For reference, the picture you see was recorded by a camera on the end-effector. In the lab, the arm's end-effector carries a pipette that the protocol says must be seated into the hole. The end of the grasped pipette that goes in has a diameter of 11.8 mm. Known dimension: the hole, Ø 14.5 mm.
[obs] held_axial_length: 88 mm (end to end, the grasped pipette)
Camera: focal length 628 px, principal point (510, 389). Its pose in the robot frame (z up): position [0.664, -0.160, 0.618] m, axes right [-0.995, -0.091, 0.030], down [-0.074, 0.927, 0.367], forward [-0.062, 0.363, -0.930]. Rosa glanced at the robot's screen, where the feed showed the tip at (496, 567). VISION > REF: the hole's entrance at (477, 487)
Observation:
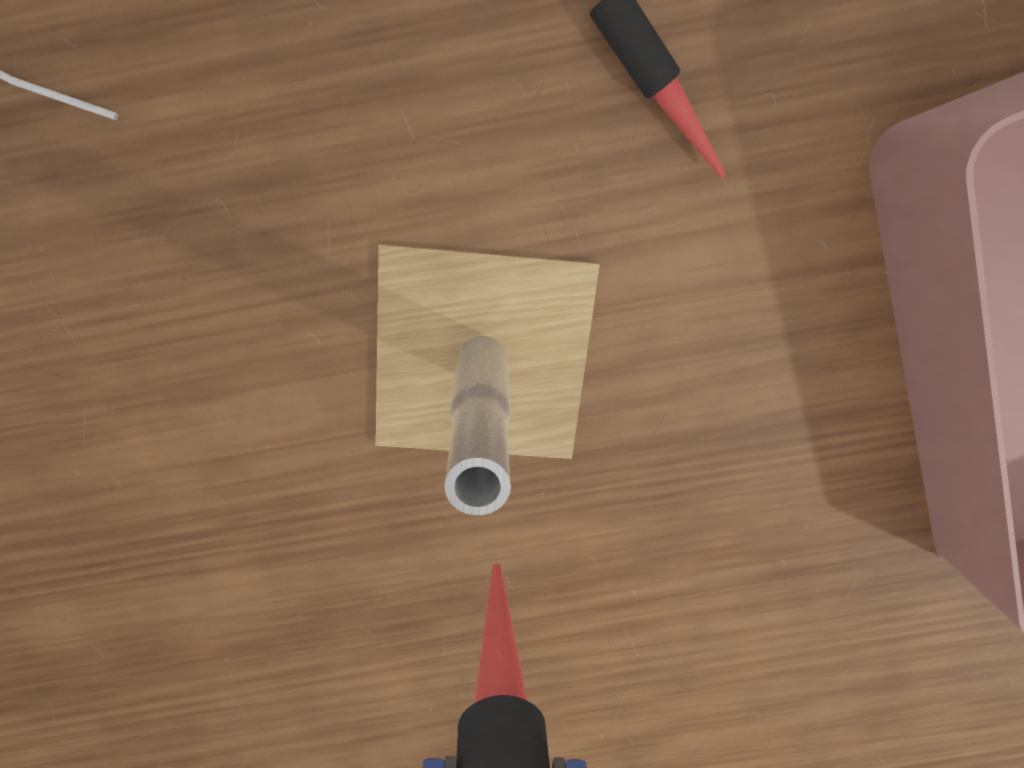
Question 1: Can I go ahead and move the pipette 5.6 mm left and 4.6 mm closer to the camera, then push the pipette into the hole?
Yes. It's already straight, so go ahead.

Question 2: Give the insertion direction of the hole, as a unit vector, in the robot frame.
[0.00, 0.00, -1.00]

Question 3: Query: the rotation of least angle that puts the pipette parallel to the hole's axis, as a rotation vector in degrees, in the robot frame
[2, 1, 0]

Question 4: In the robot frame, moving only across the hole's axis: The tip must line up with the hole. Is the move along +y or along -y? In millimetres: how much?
4.2 mm -y

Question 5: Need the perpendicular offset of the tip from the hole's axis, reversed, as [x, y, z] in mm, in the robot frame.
[5.9, -4.2, 0.0]
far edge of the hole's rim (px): (477, 507)
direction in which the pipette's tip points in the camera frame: [-0.04, -0.40, 0.92]
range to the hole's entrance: 19.8 cm
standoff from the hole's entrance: 33.5 mm
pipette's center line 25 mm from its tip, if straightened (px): (497, 636)
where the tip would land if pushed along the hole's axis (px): (495, 499)
